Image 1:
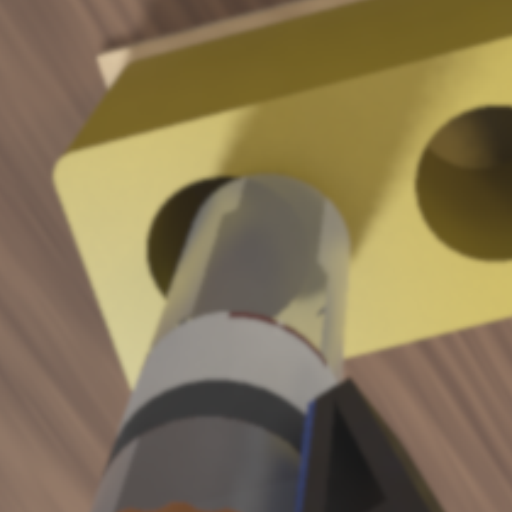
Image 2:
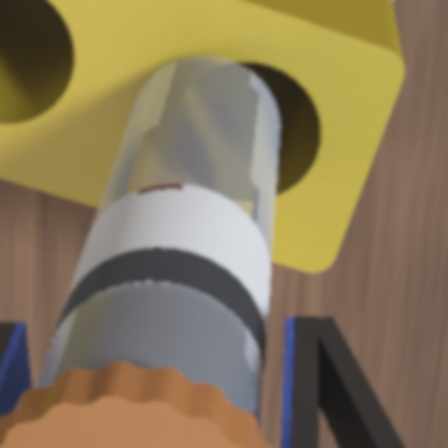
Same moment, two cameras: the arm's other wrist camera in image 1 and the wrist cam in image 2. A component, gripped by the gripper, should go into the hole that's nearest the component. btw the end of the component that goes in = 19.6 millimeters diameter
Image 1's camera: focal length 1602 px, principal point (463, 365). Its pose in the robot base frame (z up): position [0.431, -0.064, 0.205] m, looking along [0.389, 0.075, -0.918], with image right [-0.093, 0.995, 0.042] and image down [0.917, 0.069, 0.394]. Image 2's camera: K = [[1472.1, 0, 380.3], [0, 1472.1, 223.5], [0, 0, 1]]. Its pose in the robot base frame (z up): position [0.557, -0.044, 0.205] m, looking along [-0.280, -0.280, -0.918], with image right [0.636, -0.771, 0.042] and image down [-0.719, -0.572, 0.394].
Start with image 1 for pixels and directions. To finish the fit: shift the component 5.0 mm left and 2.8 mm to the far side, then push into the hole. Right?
Yes. It's already straight, so go ahead.
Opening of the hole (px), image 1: (227, 254)
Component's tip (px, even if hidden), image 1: (270, 248)
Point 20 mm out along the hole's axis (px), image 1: (211, 312)
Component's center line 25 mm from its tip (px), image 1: (255, 323)
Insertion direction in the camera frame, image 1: [-0.04, -0.39, 0.92]
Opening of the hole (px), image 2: (247, 132)
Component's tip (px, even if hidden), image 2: (206, 123)
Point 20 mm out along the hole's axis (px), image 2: (240, 187)
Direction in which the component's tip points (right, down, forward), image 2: [-0.04, -0.39, 0.92]
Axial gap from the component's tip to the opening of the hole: 1.9 mm
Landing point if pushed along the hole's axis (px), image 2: (207, 119)
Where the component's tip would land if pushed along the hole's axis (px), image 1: (271, 243)
